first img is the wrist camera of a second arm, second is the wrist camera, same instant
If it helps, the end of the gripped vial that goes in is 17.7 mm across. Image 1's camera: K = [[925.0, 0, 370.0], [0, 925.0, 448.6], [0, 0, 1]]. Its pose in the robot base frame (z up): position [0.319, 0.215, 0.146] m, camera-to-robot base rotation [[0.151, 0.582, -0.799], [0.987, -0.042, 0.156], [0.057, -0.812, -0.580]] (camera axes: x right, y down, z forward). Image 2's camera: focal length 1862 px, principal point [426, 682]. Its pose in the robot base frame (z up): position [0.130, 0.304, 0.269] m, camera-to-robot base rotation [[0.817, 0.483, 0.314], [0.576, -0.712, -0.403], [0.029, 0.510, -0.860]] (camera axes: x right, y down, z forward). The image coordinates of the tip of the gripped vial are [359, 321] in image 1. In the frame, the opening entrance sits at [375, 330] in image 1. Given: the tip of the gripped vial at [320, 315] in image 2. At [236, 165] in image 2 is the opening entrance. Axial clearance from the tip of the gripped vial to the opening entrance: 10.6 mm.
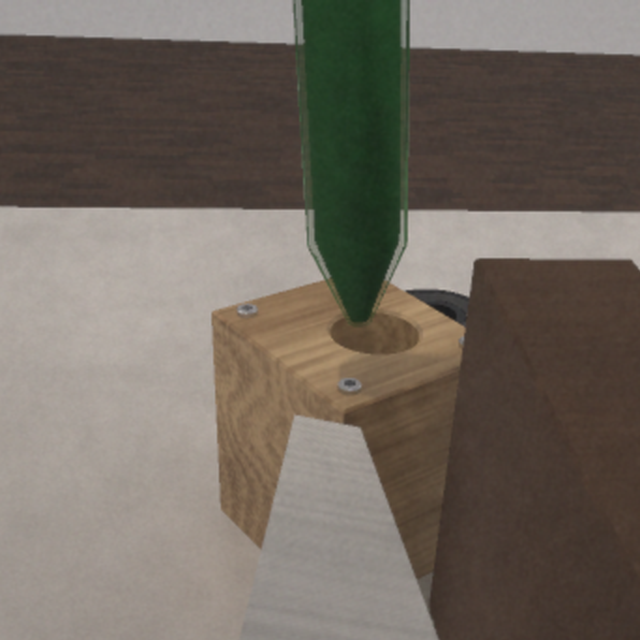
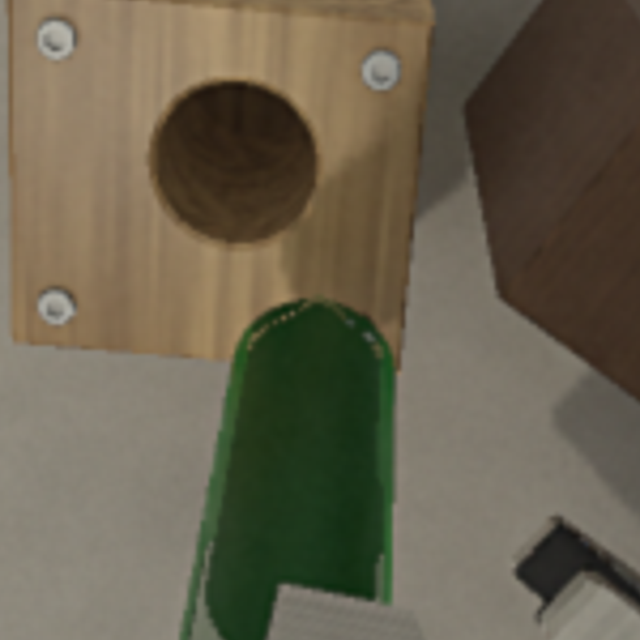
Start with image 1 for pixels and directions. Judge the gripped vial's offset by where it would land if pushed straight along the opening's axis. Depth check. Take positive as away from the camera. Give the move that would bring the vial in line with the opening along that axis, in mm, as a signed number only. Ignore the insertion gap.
+16.7
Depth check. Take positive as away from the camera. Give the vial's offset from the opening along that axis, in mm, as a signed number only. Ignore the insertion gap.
-16.7
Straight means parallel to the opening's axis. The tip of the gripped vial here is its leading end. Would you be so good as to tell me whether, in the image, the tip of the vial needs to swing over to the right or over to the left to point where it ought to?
It needs to swing 4° over to the left.
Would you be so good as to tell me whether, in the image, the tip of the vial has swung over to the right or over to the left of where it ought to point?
It has swung 4° over to the right.
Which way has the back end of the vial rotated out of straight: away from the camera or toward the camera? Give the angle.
Toward the camera, 2°
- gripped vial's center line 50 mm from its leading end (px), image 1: [352, 37]
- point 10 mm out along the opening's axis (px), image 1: [378, 286]
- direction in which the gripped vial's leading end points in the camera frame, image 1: [0.01, 0.79, 0.61]
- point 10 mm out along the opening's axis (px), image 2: [230, 190]
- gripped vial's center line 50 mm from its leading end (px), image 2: [296, 538]
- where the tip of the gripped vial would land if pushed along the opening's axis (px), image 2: [321, 284]
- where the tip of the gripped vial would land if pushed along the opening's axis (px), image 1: [356, 370]
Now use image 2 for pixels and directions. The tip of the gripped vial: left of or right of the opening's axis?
right
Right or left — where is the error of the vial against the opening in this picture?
Right
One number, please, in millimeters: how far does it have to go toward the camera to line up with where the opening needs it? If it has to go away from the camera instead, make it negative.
+12.4 mm
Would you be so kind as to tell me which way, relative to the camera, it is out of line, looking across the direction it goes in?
Away from the camera
